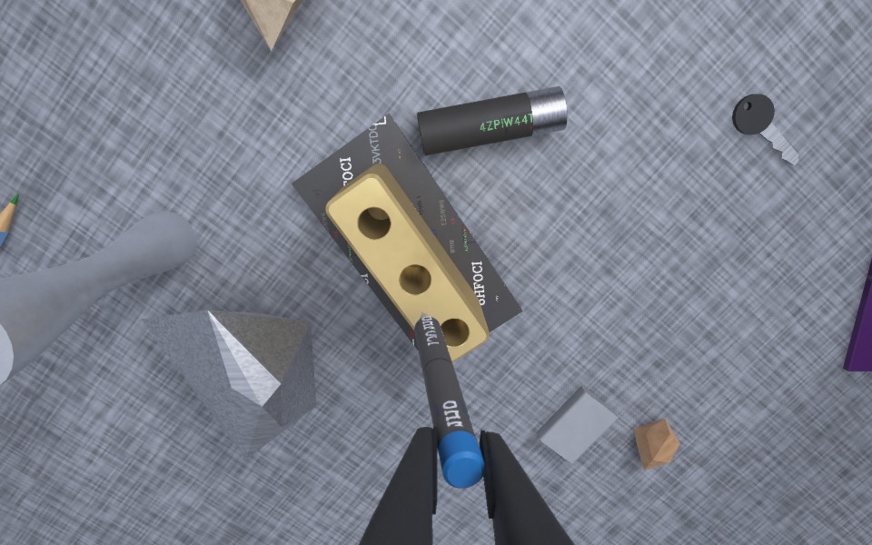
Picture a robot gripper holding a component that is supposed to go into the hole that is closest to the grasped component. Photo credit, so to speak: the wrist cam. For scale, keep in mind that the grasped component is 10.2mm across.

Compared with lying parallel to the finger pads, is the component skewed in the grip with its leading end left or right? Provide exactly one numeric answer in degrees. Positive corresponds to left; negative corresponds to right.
+7

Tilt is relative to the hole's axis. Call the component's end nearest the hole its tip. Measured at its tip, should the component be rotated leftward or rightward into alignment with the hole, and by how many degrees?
Rightward, 5°

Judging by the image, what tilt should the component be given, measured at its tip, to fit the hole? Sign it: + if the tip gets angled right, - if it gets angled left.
5°

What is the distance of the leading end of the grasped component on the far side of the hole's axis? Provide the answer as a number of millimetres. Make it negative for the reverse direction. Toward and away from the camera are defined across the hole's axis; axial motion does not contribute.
+8

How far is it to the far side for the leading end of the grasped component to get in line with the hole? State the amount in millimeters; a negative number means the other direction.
-8
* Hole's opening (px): [415, 280]
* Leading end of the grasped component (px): [423, 312]
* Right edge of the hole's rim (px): [431, 280]
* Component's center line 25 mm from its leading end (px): [429, 336]
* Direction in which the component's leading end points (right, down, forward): [-0.11, -0.29, 0.95]
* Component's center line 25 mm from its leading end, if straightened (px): [423, 336]
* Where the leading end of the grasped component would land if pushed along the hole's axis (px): [422, 297]
